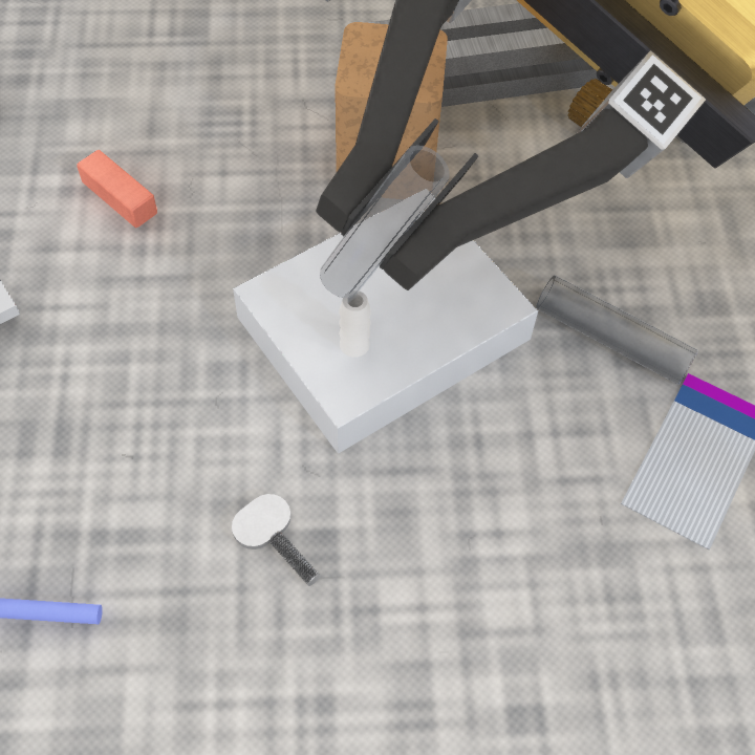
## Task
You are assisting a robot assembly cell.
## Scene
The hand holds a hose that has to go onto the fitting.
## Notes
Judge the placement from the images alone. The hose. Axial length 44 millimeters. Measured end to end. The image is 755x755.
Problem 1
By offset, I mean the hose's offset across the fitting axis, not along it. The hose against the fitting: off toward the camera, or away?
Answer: away
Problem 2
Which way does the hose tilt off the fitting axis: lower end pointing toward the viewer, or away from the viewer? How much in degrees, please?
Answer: toward, 1 degree
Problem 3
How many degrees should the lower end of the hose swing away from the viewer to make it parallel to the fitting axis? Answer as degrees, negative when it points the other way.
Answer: 1
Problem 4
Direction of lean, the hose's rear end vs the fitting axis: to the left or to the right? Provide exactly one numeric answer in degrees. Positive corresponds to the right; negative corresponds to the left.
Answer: 25
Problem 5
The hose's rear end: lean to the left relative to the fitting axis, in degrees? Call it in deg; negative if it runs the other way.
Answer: -25
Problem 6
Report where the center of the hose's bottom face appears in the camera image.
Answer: (339, 279)
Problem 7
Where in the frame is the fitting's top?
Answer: (355, 300)
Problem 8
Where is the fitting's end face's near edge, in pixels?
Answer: (355, 311)
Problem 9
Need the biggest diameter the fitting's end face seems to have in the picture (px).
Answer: 25 px
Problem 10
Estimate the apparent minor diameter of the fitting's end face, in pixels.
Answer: 21 px
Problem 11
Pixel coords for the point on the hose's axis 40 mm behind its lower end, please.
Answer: (418, 176)
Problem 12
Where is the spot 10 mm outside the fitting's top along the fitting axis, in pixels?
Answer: (355, 276)
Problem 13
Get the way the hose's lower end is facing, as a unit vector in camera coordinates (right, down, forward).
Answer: [-0.45, 0.47, 0.76]
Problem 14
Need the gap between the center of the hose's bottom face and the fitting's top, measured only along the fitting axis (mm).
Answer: 5 mm
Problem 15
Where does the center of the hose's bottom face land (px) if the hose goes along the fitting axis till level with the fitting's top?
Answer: (339, 292)
